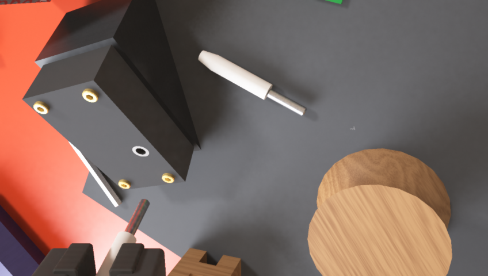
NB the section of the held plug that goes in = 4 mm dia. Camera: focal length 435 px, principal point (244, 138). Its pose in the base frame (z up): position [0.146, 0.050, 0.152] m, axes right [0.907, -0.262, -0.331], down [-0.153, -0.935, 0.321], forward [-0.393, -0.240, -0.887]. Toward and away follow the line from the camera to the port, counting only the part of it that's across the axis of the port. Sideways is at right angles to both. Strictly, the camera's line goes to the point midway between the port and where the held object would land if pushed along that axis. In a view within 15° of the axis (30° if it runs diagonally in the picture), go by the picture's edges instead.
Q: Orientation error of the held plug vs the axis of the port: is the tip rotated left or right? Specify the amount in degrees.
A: 8° right

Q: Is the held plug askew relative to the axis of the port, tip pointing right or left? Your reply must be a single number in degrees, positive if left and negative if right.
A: -8

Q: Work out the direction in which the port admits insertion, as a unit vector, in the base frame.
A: [0.00, 0.54, -0.84]

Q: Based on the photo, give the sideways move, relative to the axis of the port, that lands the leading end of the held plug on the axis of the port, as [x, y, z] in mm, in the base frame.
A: [-4.8, 5.9, 3.8]

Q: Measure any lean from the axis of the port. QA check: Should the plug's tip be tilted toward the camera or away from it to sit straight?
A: The tip should be tilted 8° toward the camera.

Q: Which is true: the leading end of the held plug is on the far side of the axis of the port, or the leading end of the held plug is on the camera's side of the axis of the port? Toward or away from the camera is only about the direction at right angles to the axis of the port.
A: far side

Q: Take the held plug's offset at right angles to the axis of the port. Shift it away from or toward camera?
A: Toward

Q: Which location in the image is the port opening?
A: (140, 151)

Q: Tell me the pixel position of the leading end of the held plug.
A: (145, 201)

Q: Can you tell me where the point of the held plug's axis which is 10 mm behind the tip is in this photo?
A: (135, 220)

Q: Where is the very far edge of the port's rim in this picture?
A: (139, 154)

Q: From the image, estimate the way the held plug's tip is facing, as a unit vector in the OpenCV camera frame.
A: [0.21, -0.64, 0.74]

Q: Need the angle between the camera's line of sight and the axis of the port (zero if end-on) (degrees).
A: 57

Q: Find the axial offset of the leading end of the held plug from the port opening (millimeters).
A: 21

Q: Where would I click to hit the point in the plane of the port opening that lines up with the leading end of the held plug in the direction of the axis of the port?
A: (158, 159)
